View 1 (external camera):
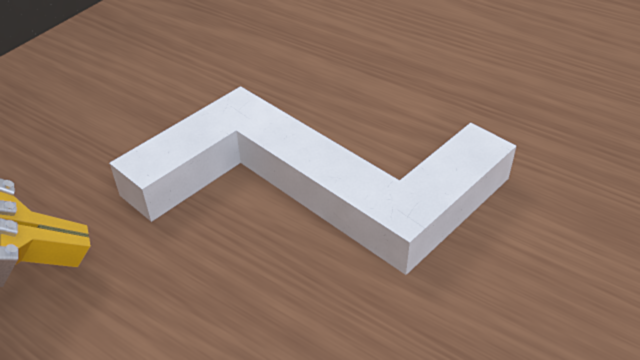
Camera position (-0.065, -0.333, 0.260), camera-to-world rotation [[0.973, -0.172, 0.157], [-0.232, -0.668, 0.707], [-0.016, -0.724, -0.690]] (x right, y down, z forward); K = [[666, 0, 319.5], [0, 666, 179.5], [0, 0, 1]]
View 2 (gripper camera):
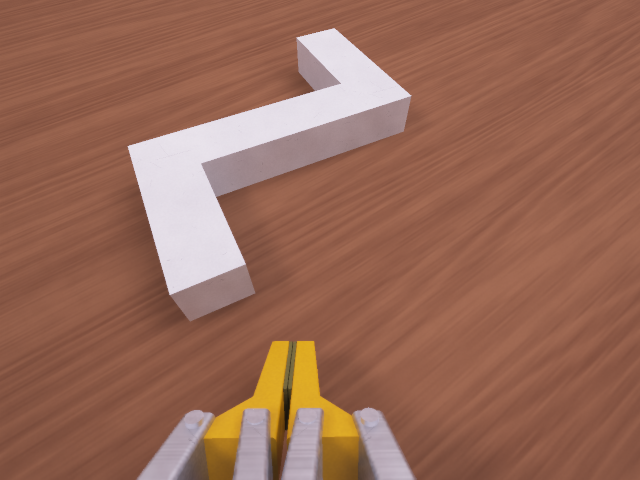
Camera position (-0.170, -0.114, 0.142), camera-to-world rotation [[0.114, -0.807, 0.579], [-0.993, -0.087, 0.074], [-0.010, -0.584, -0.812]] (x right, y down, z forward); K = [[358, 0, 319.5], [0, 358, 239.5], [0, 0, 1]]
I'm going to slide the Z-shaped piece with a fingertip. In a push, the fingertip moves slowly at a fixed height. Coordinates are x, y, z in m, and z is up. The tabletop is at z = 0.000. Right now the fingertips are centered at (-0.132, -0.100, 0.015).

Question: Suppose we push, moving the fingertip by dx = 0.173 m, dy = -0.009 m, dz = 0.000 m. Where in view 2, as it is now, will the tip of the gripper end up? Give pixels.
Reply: (351, 85)

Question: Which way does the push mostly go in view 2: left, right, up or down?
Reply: up

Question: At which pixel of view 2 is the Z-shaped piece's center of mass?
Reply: (280, 138)

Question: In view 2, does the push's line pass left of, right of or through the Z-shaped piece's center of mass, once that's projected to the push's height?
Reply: Right of it

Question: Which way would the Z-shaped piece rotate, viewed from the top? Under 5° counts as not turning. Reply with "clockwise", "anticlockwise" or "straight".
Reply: anticlockwise
